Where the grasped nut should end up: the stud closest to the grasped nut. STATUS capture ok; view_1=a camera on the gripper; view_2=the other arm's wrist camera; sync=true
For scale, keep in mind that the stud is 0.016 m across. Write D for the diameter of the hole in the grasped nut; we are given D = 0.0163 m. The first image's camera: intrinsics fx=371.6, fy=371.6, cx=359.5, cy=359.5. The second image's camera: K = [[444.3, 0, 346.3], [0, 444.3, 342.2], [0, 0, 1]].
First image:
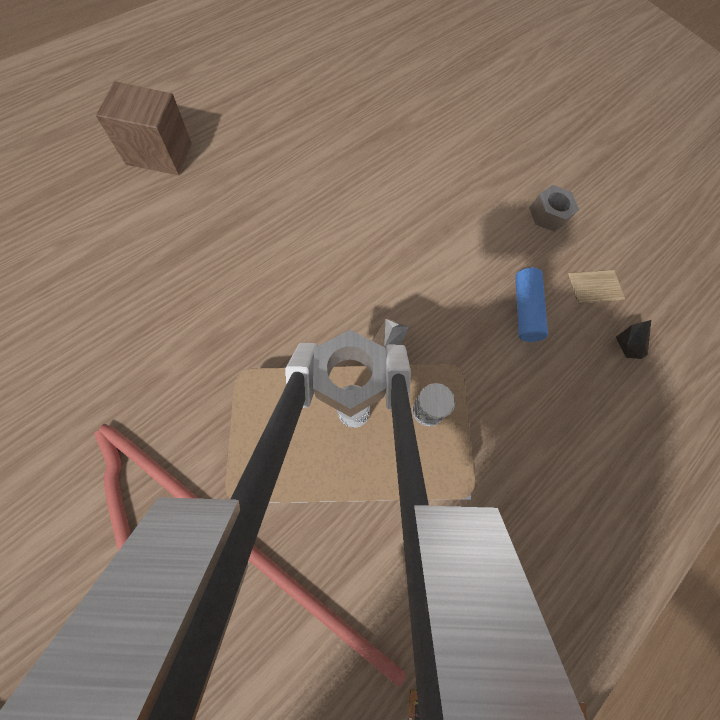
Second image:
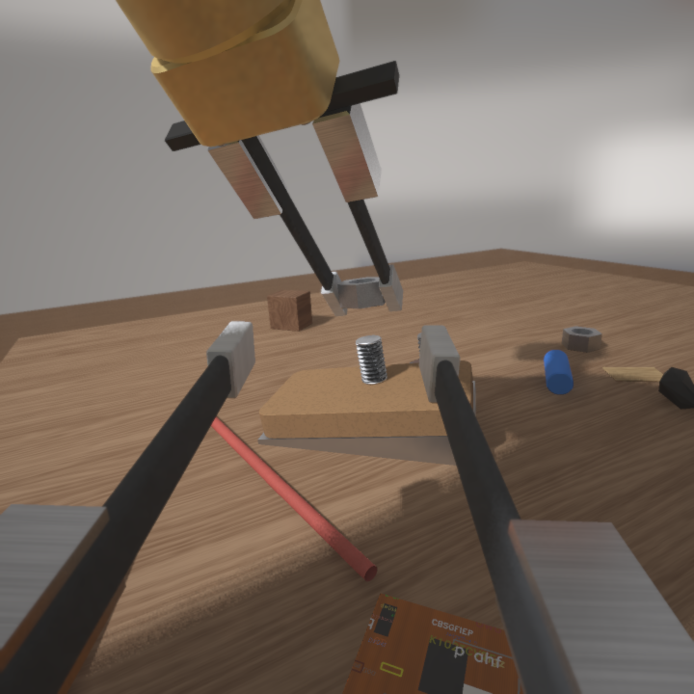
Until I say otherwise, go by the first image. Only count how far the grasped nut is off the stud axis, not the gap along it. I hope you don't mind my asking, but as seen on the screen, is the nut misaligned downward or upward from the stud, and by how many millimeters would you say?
Upward, 4.6 mm
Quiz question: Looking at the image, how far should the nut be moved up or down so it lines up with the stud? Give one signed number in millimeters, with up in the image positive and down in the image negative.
-4.6 mm
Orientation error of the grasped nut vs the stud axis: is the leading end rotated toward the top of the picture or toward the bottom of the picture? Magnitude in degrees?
down, 3°
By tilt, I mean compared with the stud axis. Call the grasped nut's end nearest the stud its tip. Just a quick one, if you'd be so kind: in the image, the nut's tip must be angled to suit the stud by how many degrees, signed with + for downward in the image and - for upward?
-3°
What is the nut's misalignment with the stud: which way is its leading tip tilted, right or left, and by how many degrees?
Left, 3 degrees
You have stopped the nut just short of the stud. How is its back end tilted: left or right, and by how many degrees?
Right, 3°
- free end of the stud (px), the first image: [352, 401]
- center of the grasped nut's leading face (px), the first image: [350, 379]
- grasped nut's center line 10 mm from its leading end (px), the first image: [350, 370]
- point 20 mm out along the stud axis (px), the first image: [350, 391]
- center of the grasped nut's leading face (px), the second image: [364, 303]
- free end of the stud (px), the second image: [368, 339]
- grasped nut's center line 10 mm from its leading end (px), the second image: [362, 287]
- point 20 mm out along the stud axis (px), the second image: [362, 306]
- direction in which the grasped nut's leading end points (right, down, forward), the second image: [0.11, 0.96, 0.26]
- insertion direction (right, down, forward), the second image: [0.17, 0.94, 0.29]
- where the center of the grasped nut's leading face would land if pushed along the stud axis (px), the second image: [369, 336]
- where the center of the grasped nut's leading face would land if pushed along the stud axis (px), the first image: [352, 391]
